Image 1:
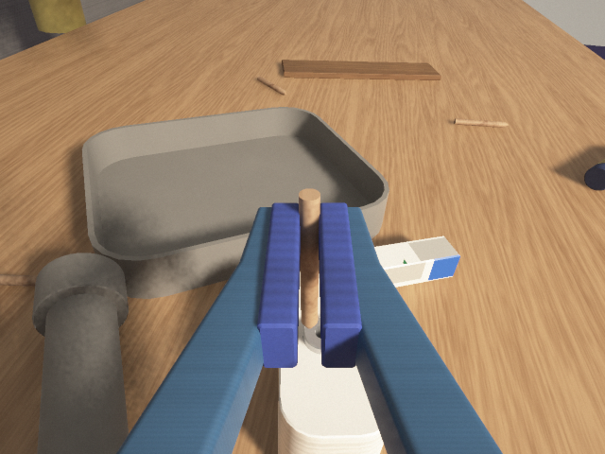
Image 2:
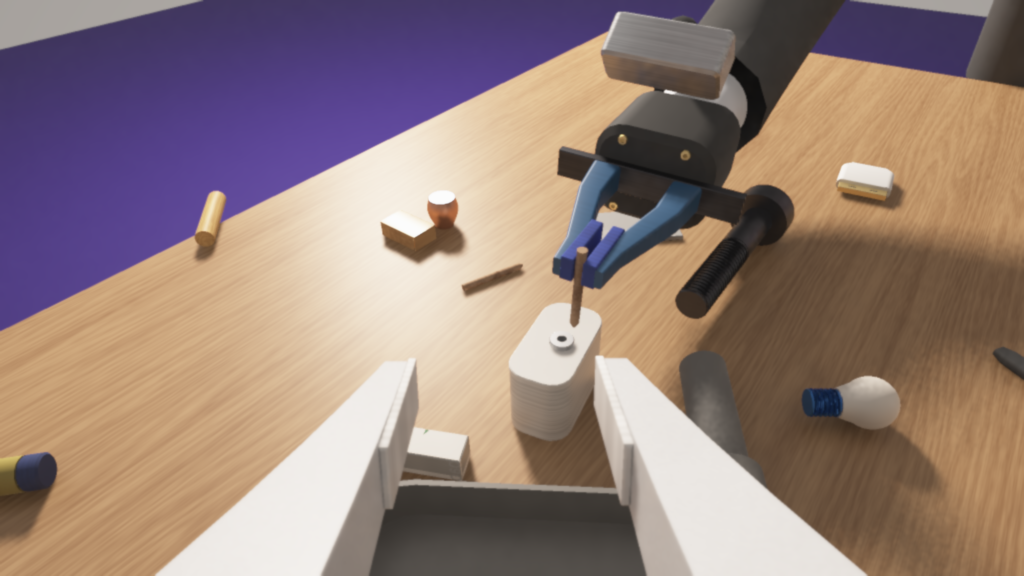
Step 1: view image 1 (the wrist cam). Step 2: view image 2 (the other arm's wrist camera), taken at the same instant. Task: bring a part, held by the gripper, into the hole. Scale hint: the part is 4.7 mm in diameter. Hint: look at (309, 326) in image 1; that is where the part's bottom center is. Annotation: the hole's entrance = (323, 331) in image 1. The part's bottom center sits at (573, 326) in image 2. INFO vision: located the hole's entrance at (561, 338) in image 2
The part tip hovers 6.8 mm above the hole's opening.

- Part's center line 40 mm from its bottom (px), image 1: (309, 212)
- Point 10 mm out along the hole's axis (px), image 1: (325, 310)
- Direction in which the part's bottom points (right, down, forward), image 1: [0.00, 0.78, 0.63]
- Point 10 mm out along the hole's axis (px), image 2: (562, 322)
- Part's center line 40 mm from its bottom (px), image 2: (581, 258)
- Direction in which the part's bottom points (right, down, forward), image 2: [-0.02, 0.78, 0.63]
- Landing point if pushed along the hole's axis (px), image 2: (573, 337)
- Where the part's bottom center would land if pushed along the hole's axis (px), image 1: (308, 341)

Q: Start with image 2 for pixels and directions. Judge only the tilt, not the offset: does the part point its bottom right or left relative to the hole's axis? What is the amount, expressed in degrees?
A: Left, 2.9 deg

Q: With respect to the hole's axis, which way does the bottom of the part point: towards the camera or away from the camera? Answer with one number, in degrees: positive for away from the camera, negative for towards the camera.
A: 1.3

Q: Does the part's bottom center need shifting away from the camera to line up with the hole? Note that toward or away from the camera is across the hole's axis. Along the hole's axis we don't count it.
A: No

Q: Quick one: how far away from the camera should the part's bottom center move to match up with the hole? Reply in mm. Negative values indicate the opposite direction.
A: -1.4

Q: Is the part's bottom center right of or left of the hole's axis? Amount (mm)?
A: Right, 5.5 mm
